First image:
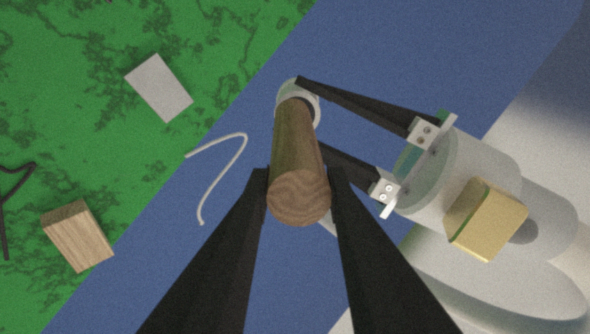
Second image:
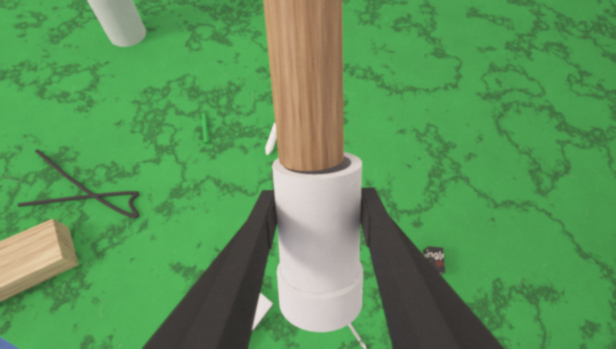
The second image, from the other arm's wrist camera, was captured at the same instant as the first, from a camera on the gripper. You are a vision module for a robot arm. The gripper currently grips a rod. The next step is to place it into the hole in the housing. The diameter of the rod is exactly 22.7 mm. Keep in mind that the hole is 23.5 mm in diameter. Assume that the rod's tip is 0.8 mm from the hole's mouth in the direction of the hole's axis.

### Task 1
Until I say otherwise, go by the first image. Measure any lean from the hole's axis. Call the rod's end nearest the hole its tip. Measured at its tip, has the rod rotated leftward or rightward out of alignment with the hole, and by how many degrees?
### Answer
Leftward, 2°

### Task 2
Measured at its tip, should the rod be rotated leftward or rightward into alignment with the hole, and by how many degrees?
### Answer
Rightward, 2°

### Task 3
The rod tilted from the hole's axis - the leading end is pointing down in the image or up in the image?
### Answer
up

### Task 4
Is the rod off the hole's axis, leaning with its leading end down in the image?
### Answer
no

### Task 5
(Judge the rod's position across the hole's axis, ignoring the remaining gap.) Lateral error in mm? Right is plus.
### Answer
-3 mm

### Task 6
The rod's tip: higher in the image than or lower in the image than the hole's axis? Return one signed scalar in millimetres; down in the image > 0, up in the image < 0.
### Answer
+1
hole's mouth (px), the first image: (297, 114)
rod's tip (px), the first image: (292, 115)
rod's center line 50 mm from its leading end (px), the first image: (294, 143)
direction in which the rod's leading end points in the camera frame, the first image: [-0.03, -0.42, 0.91]
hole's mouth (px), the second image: (317, 162)
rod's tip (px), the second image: (311, 158)
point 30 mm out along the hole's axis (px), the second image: (314, 70)
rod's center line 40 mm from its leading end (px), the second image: (304, 33)
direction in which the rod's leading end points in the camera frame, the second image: [0.05, 0.91, 0.41]
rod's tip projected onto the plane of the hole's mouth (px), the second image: (311, 160)
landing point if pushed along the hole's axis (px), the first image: (292, 115)

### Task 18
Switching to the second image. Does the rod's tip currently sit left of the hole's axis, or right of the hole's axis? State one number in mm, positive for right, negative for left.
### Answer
-2
